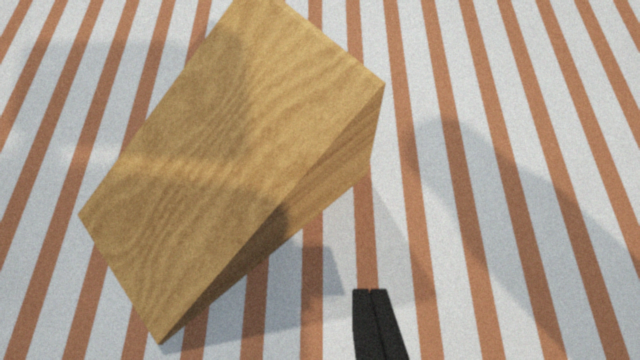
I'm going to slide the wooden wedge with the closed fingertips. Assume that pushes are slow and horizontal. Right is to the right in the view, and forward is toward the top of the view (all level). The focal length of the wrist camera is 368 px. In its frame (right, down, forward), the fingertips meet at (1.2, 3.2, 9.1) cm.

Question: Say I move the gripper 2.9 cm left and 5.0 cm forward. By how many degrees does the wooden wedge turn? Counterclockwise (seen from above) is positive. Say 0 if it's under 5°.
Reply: 15
